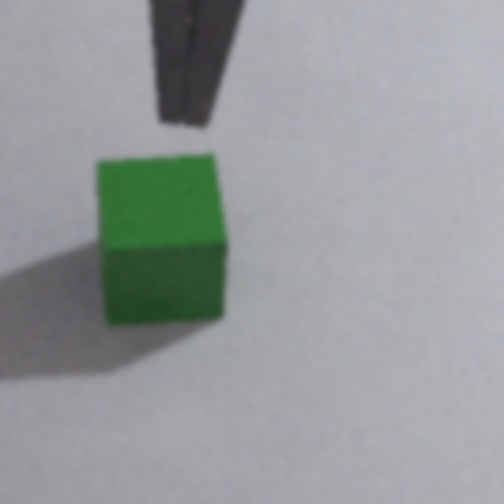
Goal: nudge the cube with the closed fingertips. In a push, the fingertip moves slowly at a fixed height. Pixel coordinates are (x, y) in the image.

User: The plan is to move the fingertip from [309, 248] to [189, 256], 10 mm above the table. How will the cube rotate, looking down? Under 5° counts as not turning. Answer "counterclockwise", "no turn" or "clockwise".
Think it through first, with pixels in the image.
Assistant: In the image, it goes mostly left.
The center of mass is at [160, 240]. Projected to the push's height, it's at [160, 257].
The push's line passes through the center of mass.
Pushing left, through the center of mass, slides it with almost no turn.
Answer: no turn
